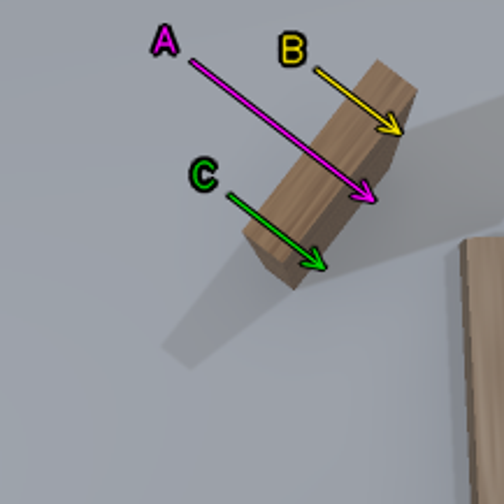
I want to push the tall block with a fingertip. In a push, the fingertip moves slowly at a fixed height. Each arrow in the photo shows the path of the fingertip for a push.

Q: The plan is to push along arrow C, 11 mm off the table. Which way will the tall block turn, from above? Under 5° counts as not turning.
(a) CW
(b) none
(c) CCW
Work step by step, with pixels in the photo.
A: The push goes from (229, 195) to (322, 267).
In the photo, it goes mostly right.
The center of mass is at (328, 194). Projected to the push's height, it's at (327, 214).
The push's line passes below the center of mass.
Pushing right, below the center of mass, turns it counterclockwise.
Answer: c
